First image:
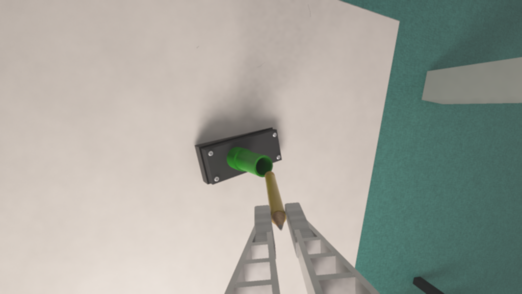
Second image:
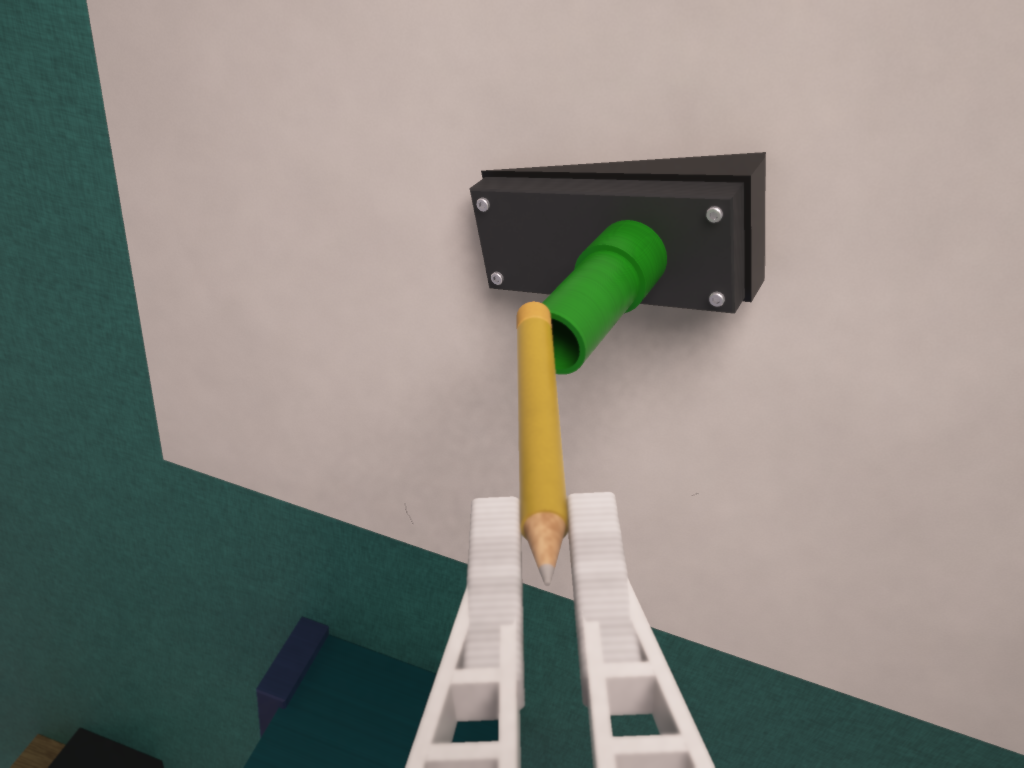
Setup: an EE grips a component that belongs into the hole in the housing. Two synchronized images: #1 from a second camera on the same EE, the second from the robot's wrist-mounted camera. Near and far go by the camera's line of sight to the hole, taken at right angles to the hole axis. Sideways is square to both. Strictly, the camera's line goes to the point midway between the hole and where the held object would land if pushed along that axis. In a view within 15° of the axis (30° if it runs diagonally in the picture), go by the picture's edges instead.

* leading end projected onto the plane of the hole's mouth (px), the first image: (268, 175)
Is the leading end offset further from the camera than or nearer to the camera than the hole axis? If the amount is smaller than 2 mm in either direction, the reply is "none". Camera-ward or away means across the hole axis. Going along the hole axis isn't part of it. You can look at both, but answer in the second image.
nearer
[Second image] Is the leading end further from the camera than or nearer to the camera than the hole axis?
nearer
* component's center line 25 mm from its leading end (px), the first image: (271, 184)
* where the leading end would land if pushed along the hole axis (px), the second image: (536, 311)
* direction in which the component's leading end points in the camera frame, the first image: [-0.03, -0.18, 0.98]
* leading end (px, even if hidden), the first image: (269, 175)
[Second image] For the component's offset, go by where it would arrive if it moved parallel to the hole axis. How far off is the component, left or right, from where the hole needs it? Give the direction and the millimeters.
9.5 mm left
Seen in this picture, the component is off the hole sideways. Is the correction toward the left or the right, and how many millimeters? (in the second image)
Toward the right, 9.5 mm
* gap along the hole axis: 2.0 mm
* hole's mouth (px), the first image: (263, 166)
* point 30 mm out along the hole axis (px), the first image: (282, 172)
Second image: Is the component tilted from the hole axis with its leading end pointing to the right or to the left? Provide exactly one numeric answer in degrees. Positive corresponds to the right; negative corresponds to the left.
-21.8
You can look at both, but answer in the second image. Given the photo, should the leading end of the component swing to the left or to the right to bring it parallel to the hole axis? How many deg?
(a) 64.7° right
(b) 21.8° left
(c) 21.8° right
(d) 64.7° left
c
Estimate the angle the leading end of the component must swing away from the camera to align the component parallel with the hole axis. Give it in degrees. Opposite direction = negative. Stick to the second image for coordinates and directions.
-20.1
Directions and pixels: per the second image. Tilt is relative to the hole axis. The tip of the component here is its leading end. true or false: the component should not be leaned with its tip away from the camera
true
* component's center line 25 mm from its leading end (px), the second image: (535, 363)
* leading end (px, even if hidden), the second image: (533, 314)
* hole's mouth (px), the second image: (552, 343)
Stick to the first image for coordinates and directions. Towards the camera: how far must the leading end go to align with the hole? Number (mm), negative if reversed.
8.6
